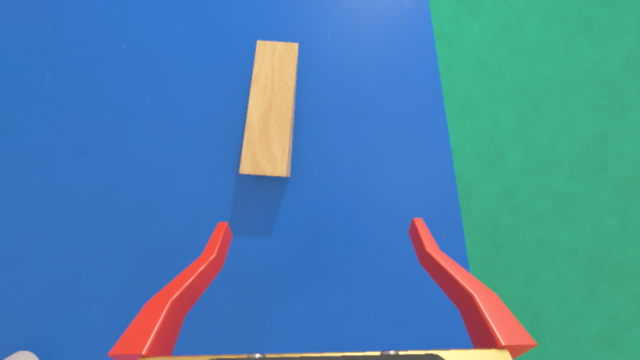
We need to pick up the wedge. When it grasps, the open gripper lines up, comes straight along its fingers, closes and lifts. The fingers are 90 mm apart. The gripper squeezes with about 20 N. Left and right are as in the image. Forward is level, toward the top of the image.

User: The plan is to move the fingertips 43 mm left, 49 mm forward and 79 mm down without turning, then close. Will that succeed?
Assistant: Yes

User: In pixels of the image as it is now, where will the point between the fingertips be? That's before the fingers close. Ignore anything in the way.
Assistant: [267, 149]

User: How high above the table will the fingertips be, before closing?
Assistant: 19 mm

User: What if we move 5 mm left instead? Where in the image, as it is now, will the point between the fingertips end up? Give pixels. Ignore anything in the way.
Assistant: [309, 227]

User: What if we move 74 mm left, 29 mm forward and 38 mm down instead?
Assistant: [207, 170]
